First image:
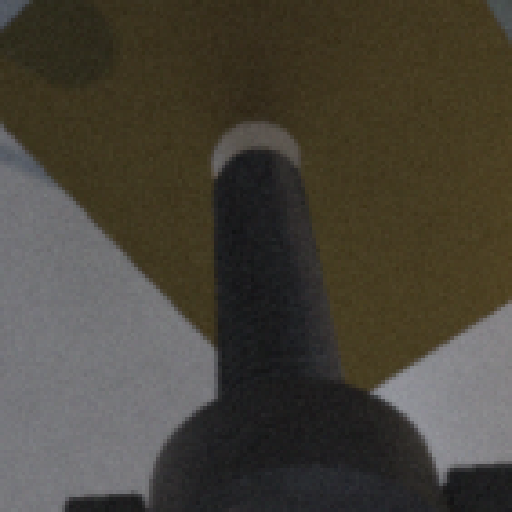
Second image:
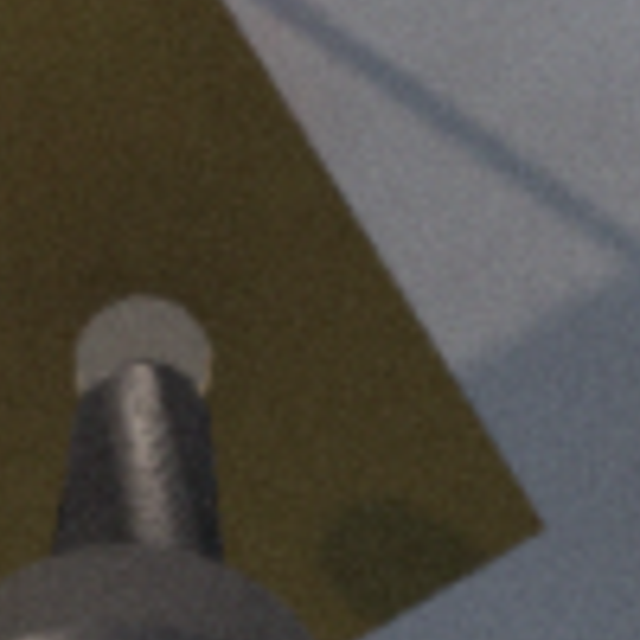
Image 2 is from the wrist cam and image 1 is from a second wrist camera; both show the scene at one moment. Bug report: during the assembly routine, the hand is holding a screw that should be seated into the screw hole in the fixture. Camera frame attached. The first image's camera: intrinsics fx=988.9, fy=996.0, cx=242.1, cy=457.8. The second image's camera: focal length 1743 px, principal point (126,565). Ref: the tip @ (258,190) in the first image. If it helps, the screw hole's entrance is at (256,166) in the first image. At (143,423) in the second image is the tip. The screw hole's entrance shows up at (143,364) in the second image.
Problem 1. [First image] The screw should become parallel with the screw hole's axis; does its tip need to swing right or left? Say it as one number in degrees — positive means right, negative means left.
1

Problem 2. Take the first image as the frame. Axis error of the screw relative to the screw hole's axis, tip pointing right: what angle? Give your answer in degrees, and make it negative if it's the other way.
-1

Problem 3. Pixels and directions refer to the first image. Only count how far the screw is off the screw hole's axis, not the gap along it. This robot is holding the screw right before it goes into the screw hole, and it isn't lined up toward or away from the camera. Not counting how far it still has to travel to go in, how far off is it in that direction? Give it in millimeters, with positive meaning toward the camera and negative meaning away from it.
+3.2 mm

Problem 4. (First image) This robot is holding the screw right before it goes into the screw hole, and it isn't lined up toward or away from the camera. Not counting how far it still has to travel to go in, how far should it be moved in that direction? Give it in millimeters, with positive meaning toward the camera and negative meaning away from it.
-3.2 mm
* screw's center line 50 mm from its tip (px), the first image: (270,302)
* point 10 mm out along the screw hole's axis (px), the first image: (257,183)
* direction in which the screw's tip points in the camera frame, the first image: [-0.03, -0.60, 0.80]
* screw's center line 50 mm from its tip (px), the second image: (138,540)
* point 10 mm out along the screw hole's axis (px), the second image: (143,381)
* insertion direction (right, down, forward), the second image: [0.00, -0.35, 0.94]
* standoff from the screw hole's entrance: 22.0 mm
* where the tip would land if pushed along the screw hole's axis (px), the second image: (141,384)
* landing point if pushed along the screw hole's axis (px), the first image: (256,153)
